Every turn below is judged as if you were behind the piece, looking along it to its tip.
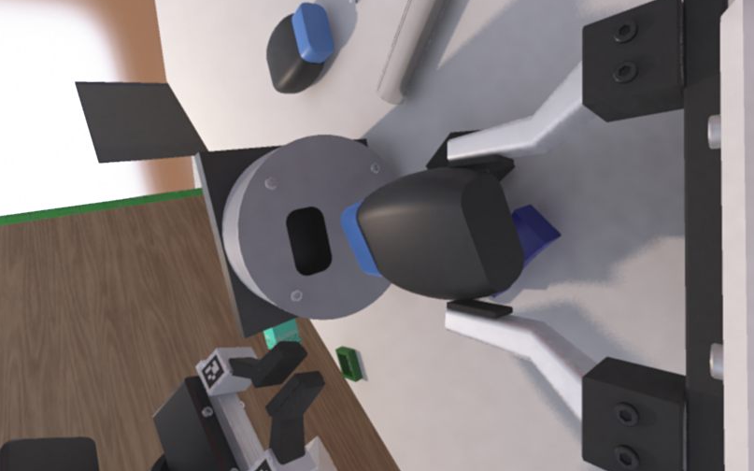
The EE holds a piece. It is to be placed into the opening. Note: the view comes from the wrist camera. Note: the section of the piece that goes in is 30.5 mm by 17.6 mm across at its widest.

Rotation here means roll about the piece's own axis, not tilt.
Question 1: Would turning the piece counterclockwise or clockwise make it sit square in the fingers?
clockwise
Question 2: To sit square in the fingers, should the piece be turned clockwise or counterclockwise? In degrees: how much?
clockwise, 26°
